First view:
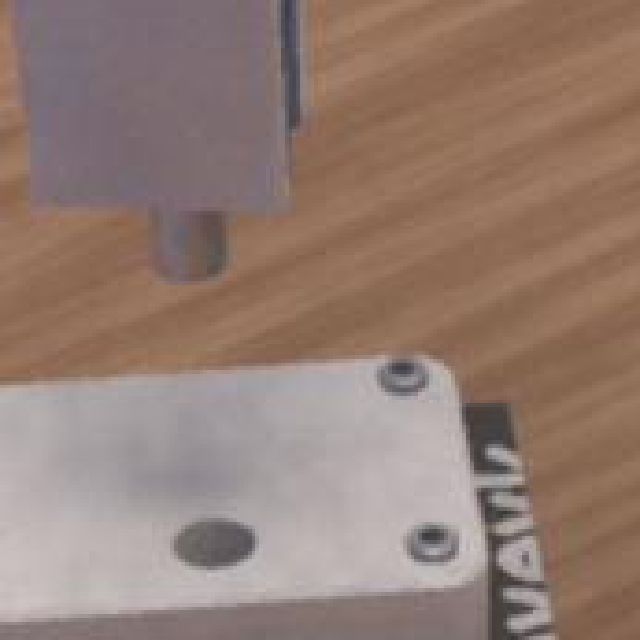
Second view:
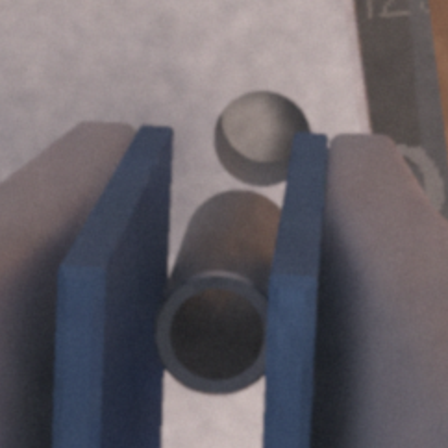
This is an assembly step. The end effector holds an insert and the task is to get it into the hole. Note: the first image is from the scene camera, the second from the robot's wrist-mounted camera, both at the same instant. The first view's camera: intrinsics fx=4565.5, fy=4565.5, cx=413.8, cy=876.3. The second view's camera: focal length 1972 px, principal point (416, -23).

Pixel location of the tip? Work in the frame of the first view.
(189, 261)

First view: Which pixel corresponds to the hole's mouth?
(214, 543)

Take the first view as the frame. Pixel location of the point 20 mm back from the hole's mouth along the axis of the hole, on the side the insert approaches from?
(203, 378)

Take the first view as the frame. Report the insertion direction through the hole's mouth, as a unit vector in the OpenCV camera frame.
[0.02, 0.76, 0.65]

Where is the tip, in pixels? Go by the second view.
(239, 242)

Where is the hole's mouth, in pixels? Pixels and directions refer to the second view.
(262, 138)

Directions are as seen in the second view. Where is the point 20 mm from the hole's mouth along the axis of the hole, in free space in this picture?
(249, 190)

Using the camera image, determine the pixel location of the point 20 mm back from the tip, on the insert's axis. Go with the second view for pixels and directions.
(218, 327)

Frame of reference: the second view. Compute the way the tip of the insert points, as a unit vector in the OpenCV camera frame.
[-0.03, -0.12, 0.99]

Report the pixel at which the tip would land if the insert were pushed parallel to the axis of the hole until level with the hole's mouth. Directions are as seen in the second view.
(262, 145)

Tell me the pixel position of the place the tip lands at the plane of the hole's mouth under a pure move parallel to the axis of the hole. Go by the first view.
(208, 543)

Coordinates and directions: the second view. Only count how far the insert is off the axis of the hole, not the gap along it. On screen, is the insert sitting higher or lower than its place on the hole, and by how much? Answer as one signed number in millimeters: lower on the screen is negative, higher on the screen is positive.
-1 mm

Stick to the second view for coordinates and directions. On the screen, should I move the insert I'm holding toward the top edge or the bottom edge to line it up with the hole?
top

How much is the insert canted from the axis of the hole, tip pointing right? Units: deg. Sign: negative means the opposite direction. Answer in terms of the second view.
0
